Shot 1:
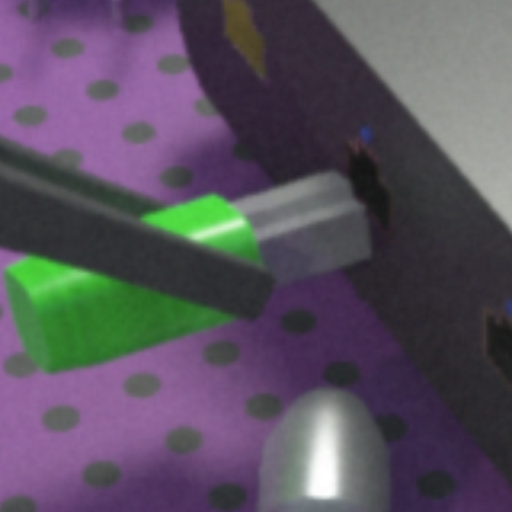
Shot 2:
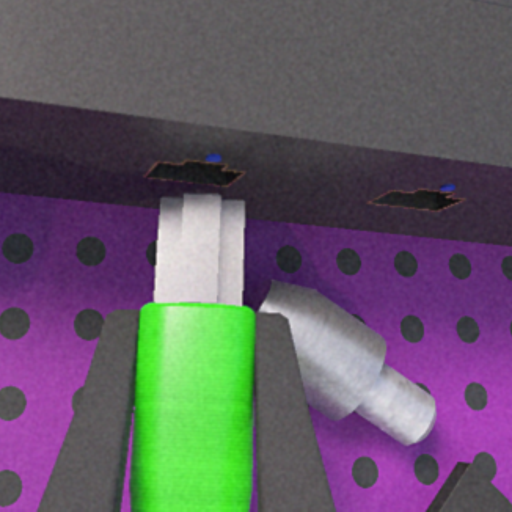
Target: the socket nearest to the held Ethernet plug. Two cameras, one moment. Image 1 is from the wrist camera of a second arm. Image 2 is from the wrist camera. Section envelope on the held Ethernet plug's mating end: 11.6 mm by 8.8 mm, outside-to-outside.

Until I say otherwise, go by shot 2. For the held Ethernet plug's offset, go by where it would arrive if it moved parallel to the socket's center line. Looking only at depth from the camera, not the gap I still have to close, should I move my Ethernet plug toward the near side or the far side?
Toward the near side.
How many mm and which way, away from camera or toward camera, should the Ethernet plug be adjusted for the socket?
2.0 mm toward the camera.
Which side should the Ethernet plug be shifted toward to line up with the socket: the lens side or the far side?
the lens side
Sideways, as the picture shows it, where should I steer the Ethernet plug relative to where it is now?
Further left
